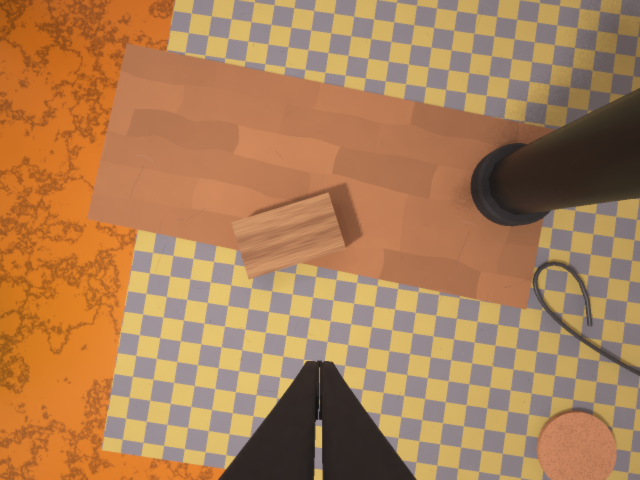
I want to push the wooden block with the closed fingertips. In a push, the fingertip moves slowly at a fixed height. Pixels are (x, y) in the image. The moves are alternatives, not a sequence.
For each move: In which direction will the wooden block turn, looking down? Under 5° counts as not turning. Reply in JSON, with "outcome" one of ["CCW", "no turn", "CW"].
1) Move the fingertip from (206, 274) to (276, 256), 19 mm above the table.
{"outcome": "CCW"}
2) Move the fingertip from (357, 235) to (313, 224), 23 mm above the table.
{"outcome": "CCW"}
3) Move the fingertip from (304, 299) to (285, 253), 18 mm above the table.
{"outcome": "CW"}
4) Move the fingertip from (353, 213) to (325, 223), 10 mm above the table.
{"outcome": "no turn"}
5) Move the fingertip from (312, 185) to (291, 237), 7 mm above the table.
{"outcome": "CW"}
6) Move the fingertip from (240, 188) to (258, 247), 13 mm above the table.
{"outcome": "CCW"}
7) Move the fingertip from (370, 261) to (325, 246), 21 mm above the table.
{"outcome": "CCW"}
